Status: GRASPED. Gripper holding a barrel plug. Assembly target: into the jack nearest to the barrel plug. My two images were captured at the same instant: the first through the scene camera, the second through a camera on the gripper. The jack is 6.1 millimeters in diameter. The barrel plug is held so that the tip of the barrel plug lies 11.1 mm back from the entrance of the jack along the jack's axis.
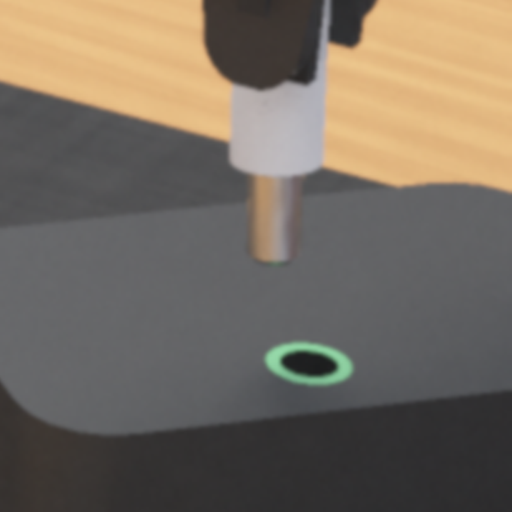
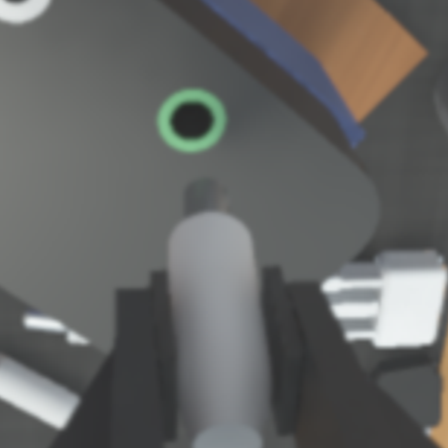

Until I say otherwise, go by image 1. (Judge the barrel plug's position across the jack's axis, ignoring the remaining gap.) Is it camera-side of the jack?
No.
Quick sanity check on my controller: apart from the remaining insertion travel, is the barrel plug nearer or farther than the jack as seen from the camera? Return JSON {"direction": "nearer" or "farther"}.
{"direction": "farther"}
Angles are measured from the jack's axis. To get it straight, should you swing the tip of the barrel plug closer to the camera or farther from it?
farther
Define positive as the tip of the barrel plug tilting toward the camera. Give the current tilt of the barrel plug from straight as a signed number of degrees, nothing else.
4
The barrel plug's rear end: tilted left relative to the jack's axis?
Yes
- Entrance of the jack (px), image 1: (309, 364)
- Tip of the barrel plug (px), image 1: (273, 259)
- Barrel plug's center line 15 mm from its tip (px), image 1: (277, 123)
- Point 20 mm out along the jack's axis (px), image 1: (329, 192)
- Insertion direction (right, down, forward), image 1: [0.02, 0.90, 0.44]
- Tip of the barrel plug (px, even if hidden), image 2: (204, 193)
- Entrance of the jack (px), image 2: (191, 120)
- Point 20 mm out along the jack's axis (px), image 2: (207, 191)
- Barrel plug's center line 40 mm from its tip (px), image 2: (227, 442)
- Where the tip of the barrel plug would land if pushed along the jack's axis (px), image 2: (196, 154)
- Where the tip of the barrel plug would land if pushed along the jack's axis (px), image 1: (262, 353)
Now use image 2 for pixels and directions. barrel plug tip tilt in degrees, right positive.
3
